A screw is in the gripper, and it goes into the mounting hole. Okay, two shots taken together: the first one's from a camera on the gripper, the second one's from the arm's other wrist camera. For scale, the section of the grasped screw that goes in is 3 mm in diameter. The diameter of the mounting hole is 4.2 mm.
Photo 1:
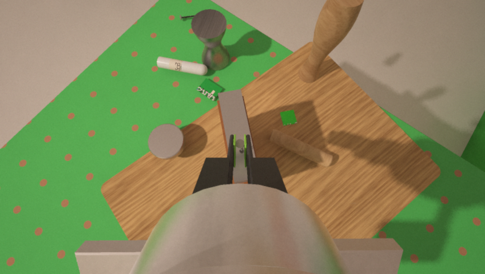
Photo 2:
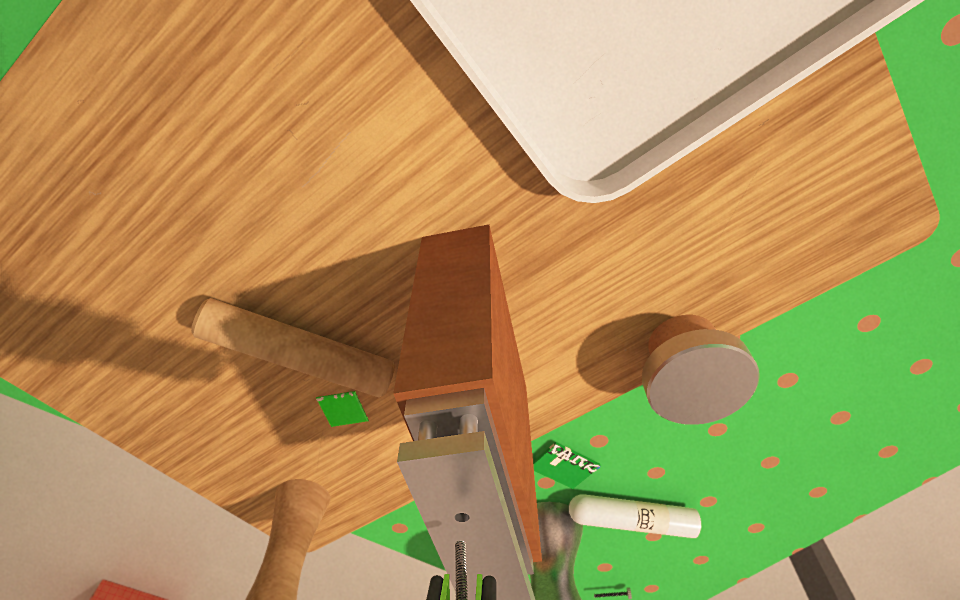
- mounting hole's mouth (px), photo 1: (241, 150)
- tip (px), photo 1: (241, 148)
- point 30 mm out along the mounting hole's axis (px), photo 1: (241, 142)
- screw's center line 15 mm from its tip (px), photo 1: (240, 145)
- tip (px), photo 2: (460, 543)
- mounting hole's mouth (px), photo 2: (462, 517)
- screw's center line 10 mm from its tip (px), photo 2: (461, 578)
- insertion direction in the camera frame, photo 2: [0.00, -0.57, 0.82]
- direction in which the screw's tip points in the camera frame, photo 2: [-0.05, -0.53, 0.85]
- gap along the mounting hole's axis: 7.6 mm
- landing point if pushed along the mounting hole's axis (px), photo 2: (461, 518)
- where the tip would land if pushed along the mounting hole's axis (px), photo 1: (241, 150)
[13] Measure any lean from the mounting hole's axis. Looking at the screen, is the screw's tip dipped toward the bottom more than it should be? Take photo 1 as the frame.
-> No
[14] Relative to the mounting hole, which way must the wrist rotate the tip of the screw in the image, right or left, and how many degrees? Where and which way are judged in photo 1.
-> Left, 2.9 degrees
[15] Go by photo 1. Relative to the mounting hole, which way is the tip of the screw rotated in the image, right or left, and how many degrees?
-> Right, 2.9 degrees
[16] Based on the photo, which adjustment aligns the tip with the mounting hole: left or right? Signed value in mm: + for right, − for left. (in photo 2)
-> 0.1
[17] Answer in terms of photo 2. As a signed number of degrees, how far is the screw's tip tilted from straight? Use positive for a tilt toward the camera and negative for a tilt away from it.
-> -2.9°
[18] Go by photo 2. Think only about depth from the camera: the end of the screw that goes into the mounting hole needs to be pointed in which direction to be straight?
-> Toward the camera
